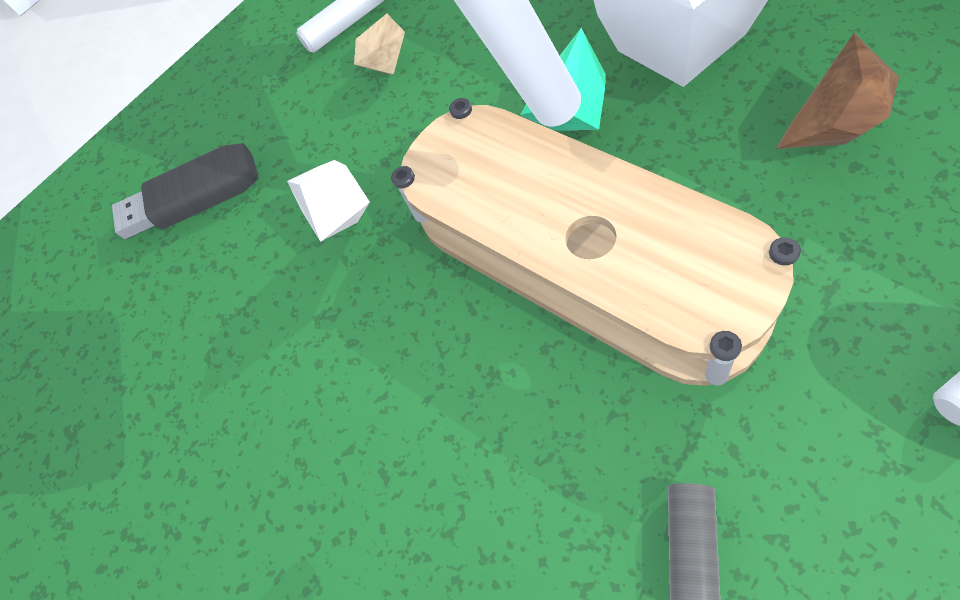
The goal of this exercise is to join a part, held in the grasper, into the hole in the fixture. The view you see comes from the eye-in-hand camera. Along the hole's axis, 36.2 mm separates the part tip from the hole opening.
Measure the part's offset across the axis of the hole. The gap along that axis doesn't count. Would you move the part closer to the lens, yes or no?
Yes
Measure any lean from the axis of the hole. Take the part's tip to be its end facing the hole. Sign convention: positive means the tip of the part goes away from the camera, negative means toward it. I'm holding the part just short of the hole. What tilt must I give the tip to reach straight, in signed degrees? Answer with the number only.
-6
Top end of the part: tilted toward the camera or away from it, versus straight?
Toward
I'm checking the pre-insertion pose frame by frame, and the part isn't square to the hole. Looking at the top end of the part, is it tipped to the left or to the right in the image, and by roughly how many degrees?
To the left, about 14°
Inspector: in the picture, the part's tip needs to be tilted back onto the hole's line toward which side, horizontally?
Left
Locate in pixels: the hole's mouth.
(590, 237)
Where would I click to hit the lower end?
(559, 107)
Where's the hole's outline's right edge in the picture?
(616, 233)
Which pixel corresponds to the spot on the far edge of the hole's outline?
(587, 216)
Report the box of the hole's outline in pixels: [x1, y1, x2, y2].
[565, 215, 616, 259]
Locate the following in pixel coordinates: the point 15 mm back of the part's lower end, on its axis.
(529, 60)
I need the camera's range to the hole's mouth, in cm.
15.6 cm
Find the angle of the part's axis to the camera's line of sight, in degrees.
39
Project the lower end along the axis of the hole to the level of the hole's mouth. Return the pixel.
(575, 211)
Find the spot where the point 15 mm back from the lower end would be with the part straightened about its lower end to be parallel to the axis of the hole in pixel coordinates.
(550, 47)
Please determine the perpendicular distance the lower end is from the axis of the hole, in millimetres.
8
